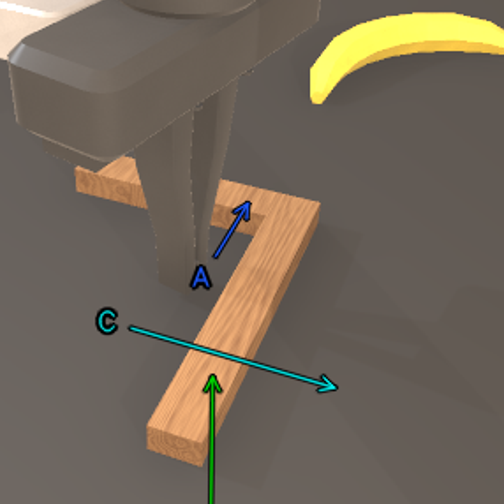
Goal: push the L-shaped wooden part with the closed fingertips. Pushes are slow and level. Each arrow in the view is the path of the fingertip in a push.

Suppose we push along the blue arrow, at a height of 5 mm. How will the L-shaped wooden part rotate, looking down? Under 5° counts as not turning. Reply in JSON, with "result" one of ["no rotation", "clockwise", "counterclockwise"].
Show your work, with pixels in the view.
The push goes from (215, 256) to (247, 203).
In the view, it goes mostly up.
The center of mass is at (215, 258).
The push's line passes through the center of mass.
Pushing up, through the center of mass, slides it with almost no turn.
Answer: {"result": "no rotation"}
